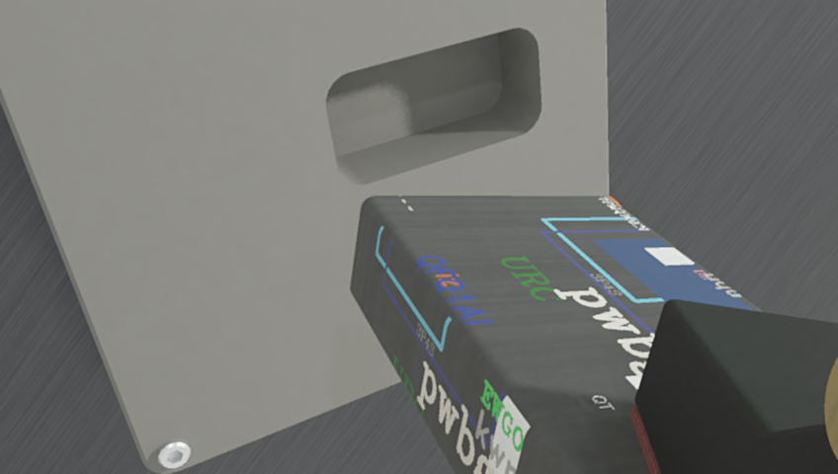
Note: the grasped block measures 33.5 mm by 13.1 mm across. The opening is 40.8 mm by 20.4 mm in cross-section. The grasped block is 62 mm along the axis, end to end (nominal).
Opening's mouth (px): (440, 106)
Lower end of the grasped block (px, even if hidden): (484, 243)
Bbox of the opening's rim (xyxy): [320, 21, 543, 192]
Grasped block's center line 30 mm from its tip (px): (618, 386)
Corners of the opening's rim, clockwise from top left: (320, 79), (537, 21), (543, 128), (342, 192)
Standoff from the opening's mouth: 45.9 mm
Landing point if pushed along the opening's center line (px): (351, 130)
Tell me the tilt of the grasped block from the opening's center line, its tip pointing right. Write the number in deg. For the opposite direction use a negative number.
4.4
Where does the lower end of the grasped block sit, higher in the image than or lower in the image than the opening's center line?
Lower
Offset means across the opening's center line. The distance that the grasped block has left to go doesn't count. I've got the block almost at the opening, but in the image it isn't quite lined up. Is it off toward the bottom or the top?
bottom
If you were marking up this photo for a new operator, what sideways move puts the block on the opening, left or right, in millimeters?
Right, 16.6 mm
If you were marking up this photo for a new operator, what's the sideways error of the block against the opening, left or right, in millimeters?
Left, 16.6 mm
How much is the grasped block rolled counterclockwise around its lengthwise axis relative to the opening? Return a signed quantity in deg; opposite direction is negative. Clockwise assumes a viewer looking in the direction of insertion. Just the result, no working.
-16.8
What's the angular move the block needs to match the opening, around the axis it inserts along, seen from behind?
16.8 degrees counterclockwise
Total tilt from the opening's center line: 4.5°
